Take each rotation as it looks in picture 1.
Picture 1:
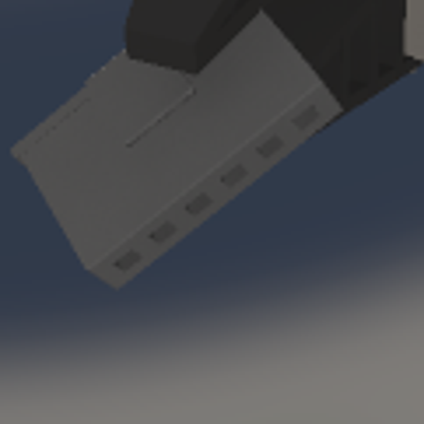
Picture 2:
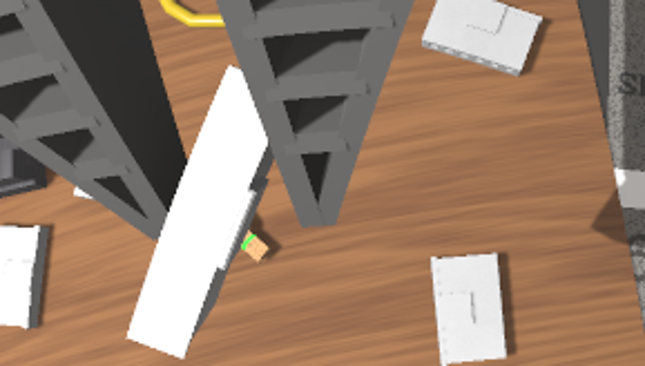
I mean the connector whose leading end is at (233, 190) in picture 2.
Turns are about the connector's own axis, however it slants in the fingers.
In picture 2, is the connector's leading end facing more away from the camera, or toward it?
Away

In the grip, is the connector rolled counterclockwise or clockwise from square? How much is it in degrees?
Counterclockwise, 28°
